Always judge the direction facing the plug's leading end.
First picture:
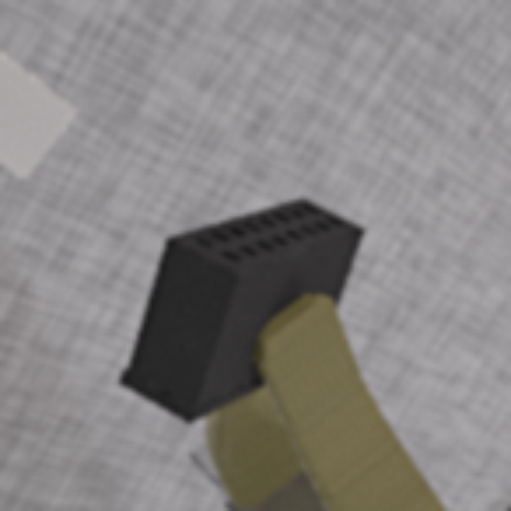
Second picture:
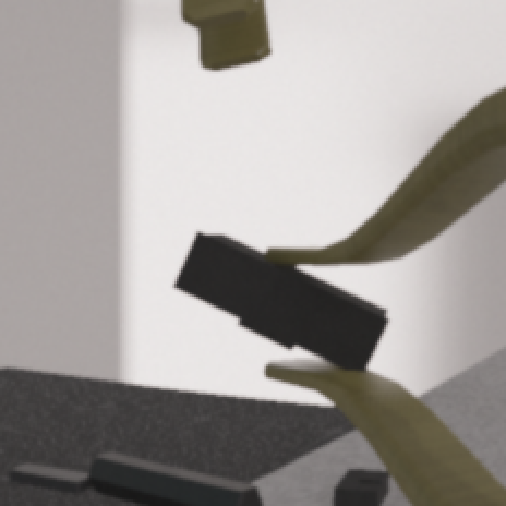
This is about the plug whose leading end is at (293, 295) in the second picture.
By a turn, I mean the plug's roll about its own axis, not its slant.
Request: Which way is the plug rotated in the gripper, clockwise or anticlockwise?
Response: Anticlockwise
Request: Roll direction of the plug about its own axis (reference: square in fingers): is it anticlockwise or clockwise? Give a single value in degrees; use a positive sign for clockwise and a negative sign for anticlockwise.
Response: -24
